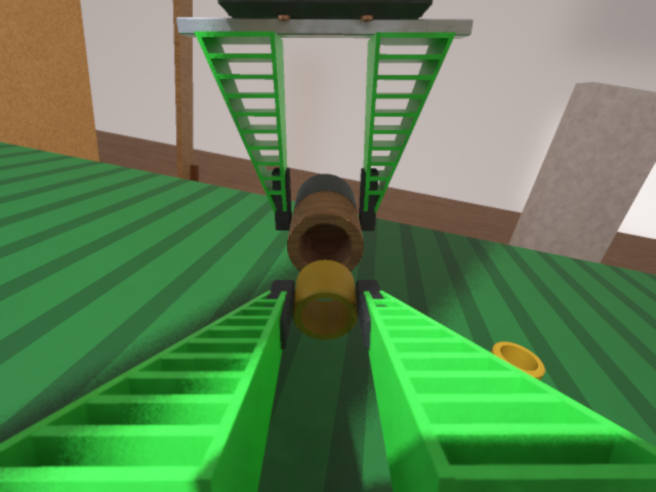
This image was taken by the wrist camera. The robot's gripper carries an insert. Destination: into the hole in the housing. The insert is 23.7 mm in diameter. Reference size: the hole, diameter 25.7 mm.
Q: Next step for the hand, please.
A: It's lined up and straight, so slide it straight in.
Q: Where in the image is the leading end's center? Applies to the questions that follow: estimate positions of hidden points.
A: [325, 284]
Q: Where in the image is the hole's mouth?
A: [325, 248]
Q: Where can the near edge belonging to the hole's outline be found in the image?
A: [325, 224]
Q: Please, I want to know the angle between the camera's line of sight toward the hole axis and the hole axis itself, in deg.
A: 30
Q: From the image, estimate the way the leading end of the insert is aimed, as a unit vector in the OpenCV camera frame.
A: [-0.01, -0.49, 0.87]
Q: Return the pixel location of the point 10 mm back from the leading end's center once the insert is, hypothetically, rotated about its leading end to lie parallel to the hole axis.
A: [325, 299]
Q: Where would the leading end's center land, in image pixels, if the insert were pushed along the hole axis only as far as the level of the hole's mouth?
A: [325, 248]
